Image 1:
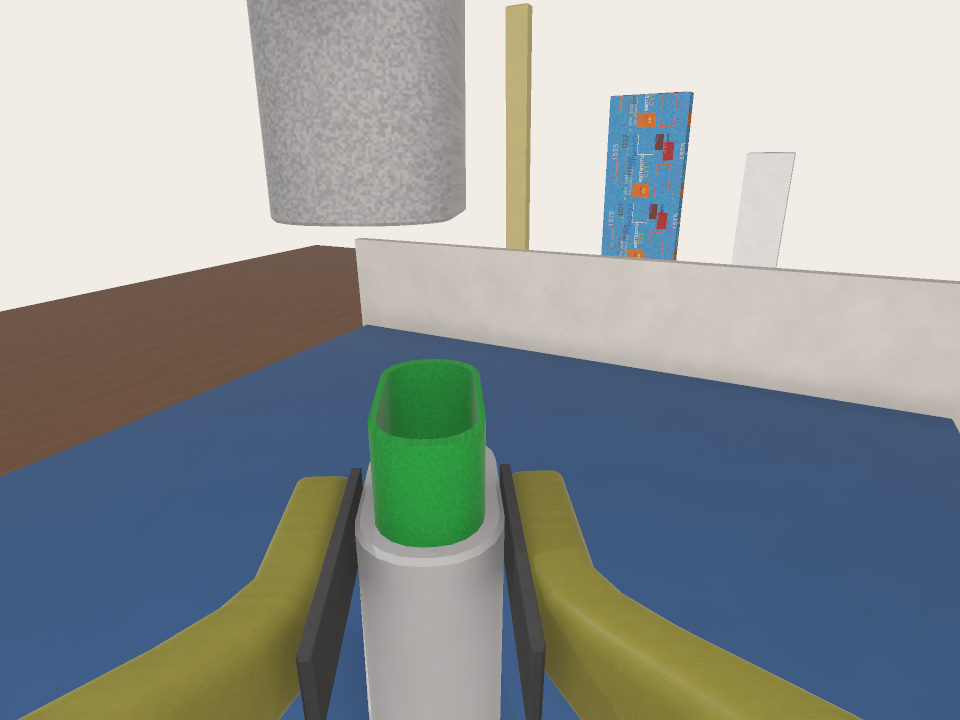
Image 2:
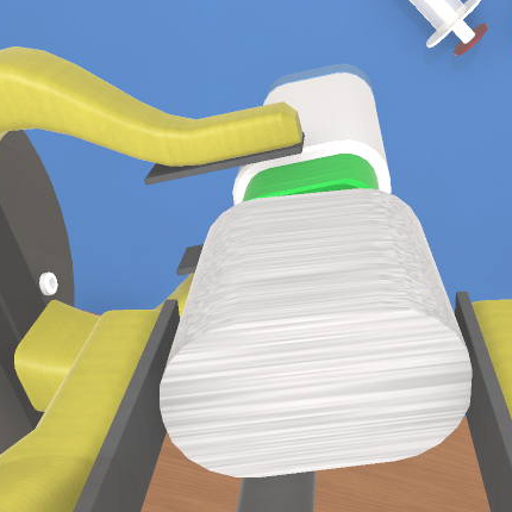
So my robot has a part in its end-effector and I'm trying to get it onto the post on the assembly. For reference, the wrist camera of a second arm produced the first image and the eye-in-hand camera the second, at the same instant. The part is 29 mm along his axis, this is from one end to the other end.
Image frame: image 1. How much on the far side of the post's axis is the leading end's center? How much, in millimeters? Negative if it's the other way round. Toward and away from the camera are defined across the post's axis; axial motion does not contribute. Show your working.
Image 1: leading end at (380, 214), post at (428, 395)
Image 2: leading end at (315, 253), post at (309, 222)
Let g be the gap along the axis, d the offset away from image 1's camera, and s the offset to the right in image 1
s ≈ -4.5 mm
In image 1 it looks 19.7 mm out along the axis: 0.91 g + 0.41 d + 0.02 s = 19.7
In image 2 it looks 1.1 mm across the axis (right is positive): 0.93 d + 0.38 s = 1.1
Solving: g = 20.4 mm, d = 3.0 mm
So: +3.0

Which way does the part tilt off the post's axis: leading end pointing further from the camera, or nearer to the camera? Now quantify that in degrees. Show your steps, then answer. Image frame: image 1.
If it were straight, the part would be seen about 84° from end-on
It's seen about 86° from end-on
Its back end leans 86 - 84 = 2° further from the camera, so its leading end points nearer to the camera
So: 2° nearer

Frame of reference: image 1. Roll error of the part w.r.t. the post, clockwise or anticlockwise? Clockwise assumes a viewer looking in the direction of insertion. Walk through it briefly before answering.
Across its leading end, its midline runs from (302, 214) to (460, 215)
Matched to the post, that would run from (299, 214) to (460, 214)
So it's rolled about 7° clockwise
So: clockwise

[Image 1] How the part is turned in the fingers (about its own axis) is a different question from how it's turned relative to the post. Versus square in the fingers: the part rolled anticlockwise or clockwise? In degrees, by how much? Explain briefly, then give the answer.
Across its leading end, its midline runs from (302, 214) to (460, 215)
Square in the fingers, that would run from (304, 213) to (459, 215)
So it's rolled about 4° anticlockwise
So: 4° anticlockwise
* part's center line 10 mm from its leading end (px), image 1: (375, 114)
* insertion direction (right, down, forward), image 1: [0.00, 0.93, 0.36]
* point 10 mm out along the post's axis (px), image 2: (307, 251)
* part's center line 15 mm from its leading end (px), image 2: (316, 315)
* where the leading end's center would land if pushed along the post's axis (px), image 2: (318, 192)
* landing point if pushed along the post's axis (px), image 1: (390, 387)

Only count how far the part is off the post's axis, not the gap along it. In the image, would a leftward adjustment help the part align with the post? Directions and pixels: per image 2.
Yes

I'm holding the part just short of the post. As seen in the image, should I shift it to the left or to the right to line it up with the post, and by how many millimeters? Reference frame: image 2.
To the left, 1.1 mm
